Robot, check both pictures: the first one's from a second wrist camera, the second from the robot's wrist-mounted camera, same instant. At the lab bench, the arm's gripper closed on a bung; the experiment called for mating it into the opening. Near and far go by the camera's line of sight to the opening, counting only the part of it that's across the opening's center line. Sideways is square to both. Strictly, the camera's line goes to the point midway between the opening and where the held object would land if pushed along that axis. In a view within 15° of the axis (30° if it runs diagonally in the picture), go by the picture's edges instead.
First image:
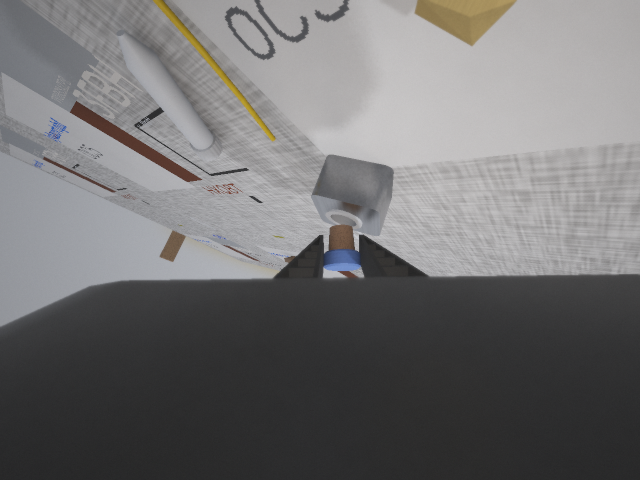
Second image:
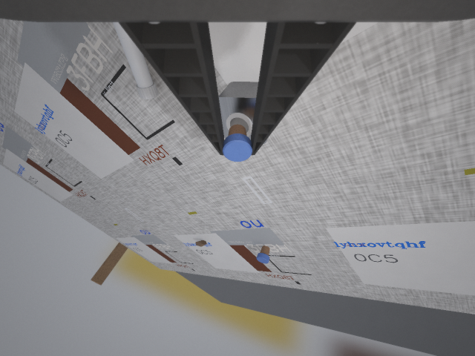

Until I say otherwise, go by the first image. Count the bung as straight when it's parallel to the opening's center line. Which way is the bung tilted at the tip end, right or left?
Left
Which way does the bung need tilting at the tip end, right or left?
Right
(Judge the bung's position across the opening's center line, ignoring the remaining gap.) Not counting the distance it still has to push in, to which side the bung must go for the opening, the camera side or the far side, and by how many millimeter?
To the camera side, 2 mm.
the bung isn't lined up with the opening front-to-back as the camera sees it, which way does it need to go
forward, toward the camera
